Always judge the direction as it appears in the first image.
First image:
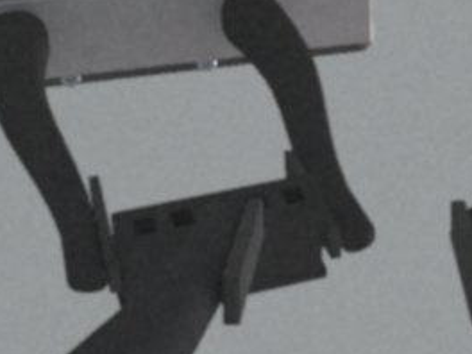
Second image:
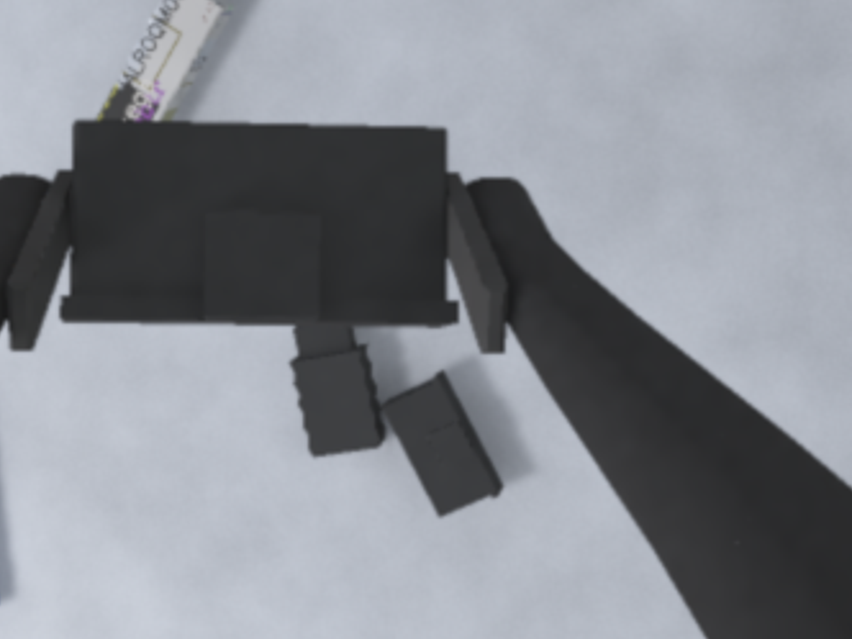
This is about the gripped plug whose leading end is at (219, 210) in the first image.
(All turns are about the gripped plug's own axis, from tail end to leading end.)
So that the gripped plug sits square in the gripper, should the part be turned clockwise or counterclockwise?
clockwise
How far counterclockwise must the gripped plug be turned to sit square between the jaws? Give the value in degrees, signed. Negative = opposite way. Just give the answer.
-4
